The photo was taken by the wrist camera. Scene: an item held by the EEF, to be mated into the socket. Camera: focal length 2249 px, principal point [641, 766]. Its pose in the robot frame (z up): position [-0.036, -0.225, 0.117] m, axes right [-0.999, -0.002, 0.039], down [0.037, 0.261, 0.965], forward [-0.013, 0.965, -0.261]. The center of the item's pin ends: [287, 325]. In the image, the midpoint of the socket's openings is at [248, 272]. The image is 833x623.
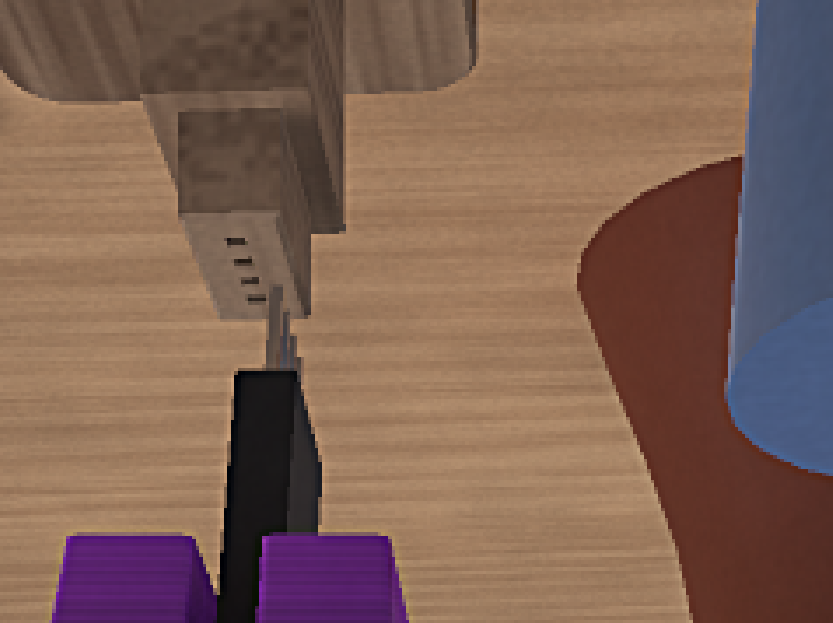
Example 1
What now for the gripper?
Tilt the item's back end 3° to the right and 7° away from the viewer, pivoting on its leading end. Shift the item 2.4 mm to the left and 4.7 mm away from the viewer. Then push it straight in.
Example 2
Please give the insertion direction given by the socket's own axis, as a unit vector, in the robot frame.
[0.00, 0.00, -1.00]
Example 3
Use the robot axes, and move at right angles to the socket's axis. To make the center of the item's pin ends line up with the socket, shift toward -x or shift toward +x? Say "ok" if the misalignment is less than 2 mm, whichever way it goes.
+x
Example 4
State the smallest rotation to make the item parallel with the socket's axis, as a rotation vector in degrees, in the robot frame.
[-7, -2, 0]
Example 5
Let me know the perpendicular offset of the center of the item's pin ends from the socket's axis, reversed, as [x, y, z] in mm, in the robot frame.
[3.1, 4.2, 0.0]
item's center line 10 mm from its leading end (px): [277, 469]
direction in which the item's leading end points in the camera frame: [0.00, -0.93, 0.38]
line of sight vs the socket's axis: 63°
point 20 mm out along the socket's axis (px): [245, 570]
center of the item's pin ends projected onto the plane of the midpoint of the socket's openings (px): [287, 238]
